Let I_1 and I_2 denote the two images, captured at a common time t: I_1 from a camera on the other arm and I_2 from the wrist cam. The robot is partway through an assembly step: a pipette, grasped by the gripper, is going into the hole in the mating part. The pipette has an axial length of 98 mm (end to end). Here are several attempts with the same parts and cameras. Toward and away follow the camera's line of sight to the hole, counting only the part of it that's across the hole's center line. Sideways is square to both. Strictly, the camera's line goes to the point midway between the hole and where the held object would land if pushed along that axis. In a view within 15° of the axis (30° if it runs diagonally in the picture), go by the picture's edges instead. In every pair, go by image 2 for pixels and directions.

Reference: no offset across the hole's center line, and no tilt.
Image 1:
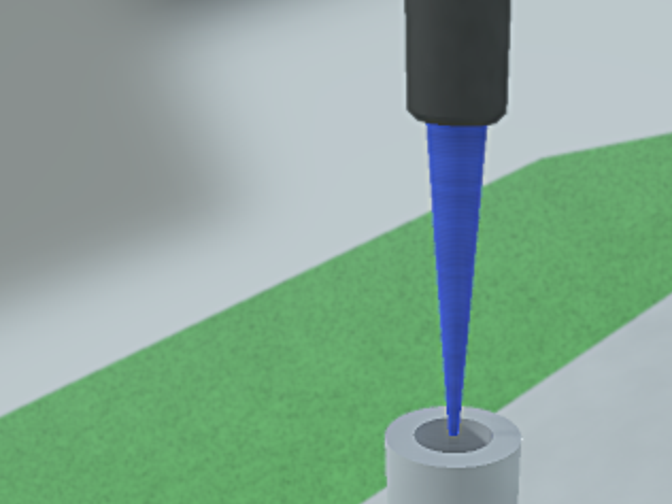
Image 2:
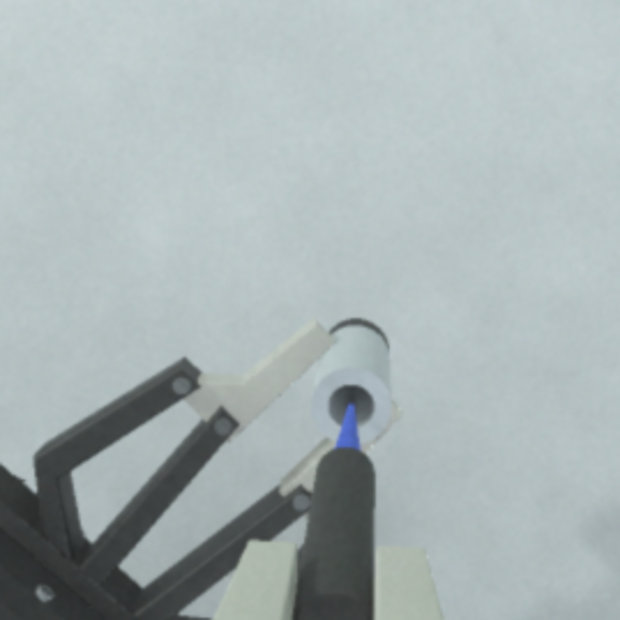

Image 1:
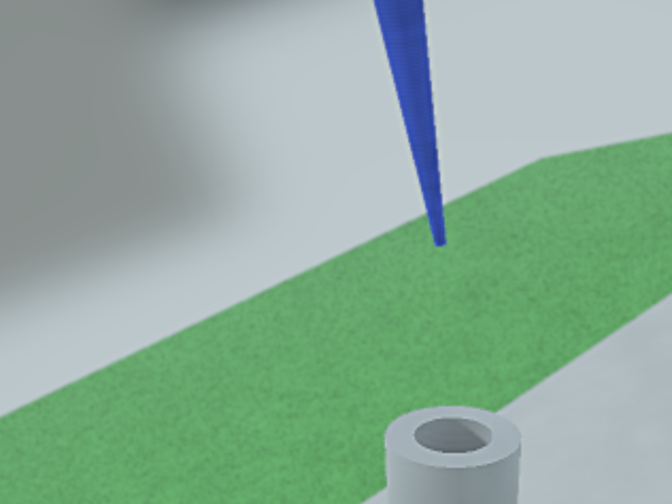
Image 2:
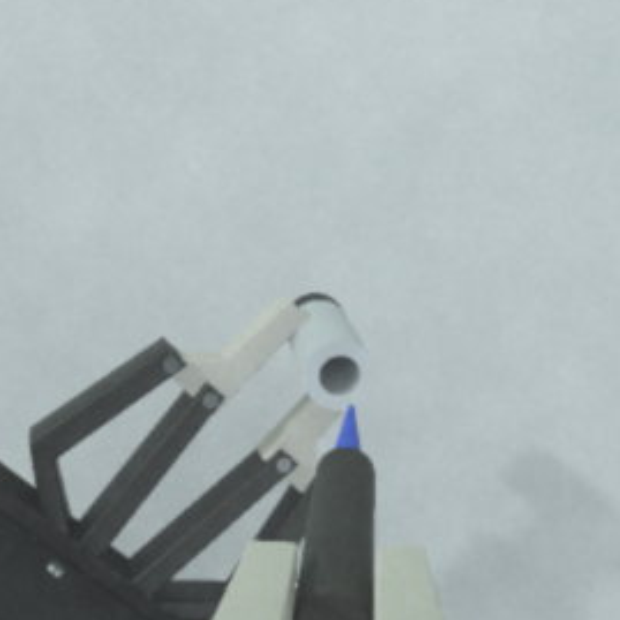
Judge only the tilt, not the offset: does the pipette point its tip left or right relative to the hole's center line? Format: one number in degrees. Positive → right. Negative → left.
+9

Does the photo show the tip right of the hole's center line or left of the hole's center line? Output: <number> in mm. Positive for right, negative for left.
-0.7

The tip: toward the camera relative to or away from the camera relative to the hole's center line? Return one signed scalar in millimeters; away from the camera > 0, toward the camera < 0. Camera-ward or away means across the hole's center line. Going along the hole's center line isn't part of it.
-1.8

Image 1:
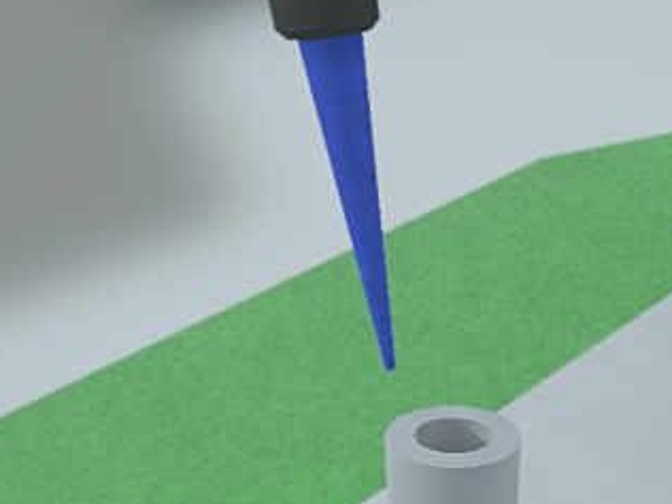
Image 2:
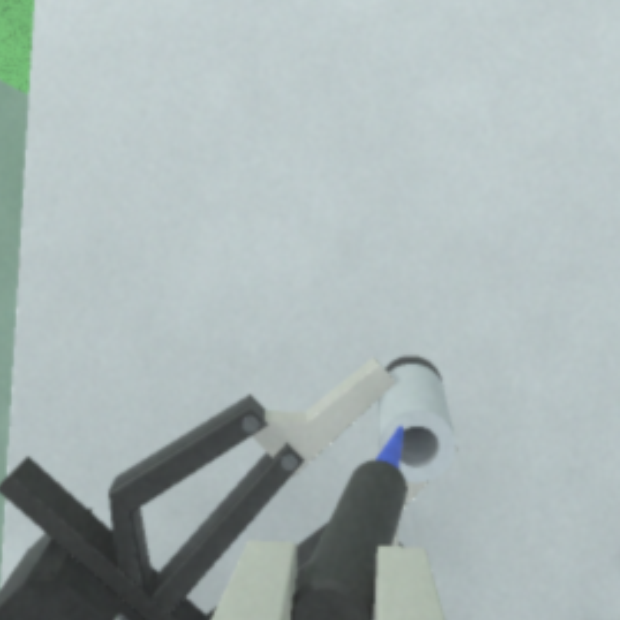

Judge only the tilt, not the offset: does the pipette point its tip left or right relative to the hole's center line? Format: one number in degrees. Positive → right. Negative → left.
+7

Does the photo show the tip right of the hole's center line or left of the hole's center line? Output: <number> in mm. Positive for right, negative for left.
-3.6

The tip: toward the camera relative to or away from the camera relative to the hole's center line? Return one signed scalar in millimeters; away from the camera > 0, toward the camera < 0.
-8.6

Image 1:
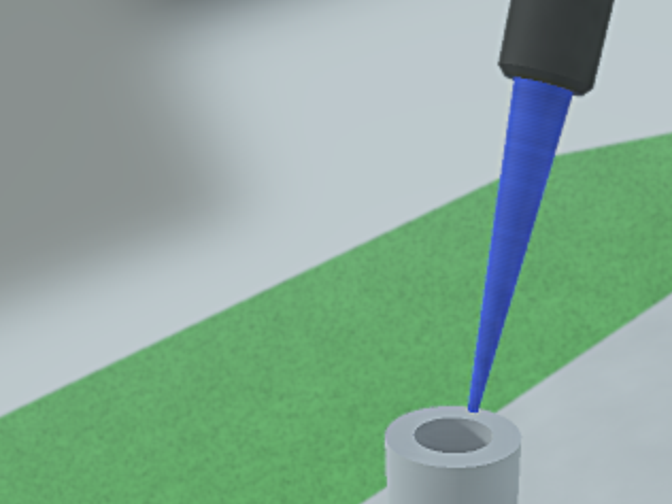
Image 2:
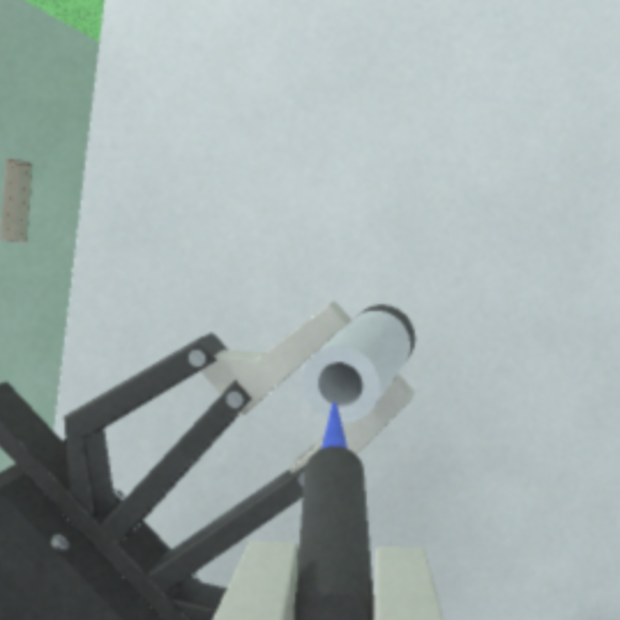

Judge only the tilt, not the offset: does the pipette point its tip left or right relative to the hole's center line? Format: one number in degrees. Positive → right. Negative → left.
-14

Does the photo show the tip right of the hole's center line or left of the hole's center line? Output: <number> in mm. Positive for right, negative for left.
-0.2

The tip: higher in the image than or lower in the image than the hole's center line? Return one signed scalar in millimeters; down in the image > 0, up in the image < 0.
+3.8
